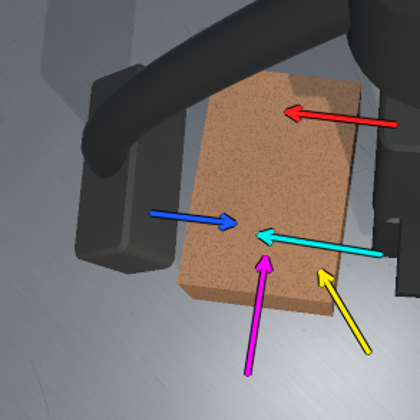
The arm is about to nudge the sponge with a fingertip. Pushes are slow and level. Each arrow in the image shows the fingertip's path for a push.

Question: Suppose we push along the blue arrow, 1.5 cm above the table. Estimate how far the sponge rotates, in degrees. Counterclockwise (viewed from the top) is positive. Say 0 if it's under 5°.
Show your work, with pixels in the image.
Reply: The push goes from (151, 213) to (233, 223).
In the image, it goes mostly right.
The center of mass is at (275, 192).
The push's line passes below the center of mass.
Pushing right, below the center of mass, turns it counterclockwise.
Answer: 14
